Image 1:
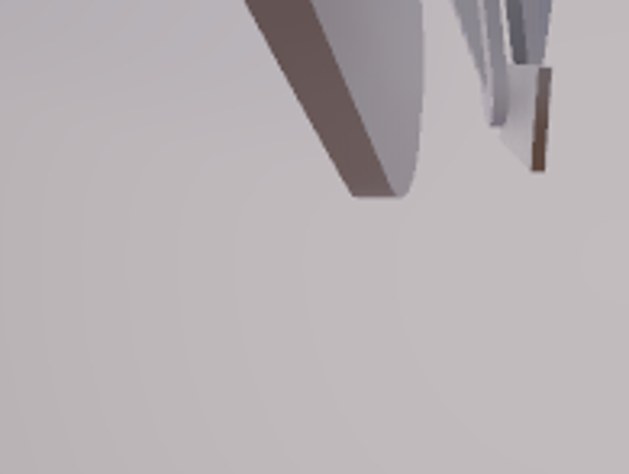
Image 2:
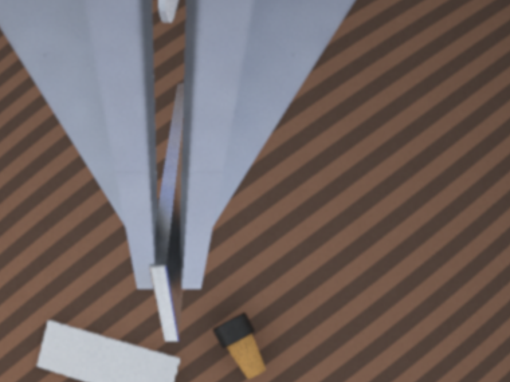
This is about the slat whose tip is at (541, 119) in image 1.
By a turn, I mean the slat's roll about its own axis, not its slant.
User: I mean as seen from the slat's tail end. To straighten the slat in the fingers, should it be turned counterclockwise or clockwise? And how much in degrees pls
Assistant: 7° clockwise

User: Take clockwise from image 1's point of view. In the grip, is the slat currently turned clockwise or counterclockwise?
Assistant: clockwise
